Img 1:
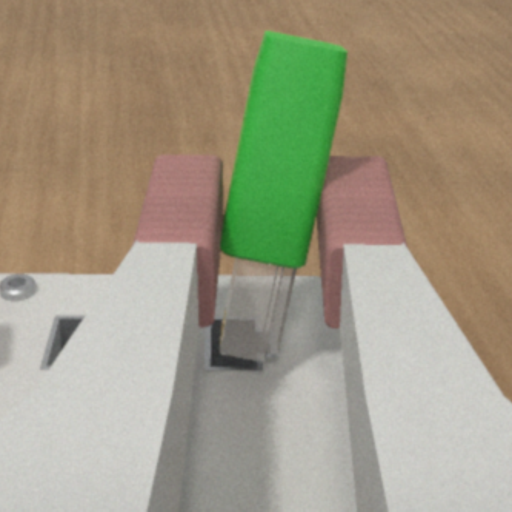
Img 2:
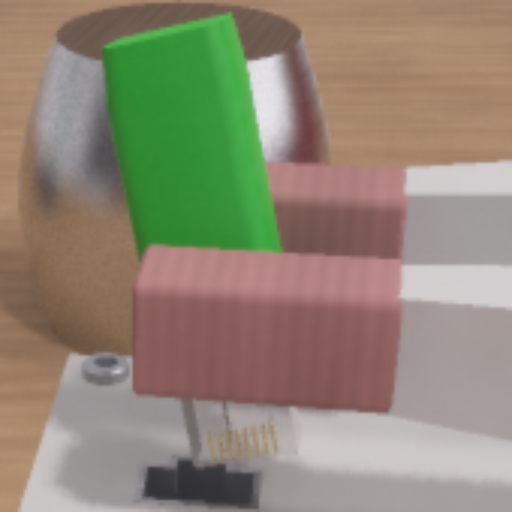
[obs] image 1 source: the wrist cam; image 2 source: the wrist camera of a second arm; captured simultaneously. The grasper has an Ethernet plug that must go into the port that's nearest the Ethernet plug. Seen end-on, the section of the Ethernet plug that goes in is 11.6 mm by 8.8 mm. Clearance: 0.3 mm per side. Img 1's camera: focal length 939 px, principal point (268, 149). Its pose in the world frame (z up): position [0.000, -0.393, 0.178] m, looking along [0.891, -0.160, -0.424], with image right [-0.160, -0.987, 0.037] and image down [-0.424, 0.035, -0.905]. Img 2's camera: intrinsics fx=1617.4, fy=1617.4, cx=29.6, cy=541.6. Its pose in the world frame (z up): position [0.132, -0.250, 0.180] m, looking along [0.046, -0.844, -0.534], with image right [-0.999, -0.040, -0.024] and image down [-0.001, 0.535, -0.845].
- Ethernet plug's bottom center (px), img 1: (242, 342)
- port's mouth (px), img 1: (233, 342)
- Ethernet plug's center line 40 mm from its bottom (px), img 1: (295, 85)
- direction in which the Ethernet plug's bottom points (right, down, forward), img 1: [-0.20, 0.96, 0.18]
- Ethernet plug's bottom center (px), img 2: (249, 452)
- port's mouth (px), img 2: (198, 485)
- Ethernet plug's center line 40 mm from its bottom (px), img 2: (179, 94)
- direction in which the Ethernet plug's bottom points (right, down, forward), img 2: [0.23, 0.92, 0.33]
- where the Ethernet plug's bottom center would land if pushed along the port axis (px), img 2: (247, 483)
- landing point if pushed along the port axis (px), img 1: (241, 364)

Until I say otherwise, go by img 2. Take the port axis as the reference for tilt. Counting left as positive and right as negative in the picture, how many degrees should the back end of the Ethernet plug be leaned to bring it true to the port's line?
-13°

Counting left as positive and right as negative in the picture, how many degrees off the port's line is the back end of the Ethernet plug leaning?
13°

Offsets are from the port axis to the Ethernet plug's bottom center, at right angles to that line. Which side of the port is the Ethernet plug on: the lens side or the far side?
the far side

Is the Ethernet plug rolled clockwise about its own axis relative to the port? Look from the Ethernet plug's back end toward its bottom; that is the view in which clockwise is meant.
yes

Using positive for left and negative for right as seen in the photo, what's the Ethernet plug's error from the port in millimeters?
-5.5 mm

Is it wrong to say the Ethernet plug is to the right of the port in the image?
No

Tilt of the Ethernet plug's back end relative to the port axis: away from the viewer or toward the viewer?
away

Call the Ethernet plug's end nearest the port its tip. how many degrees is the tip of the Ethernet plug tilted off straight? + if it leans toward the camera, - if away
+11°
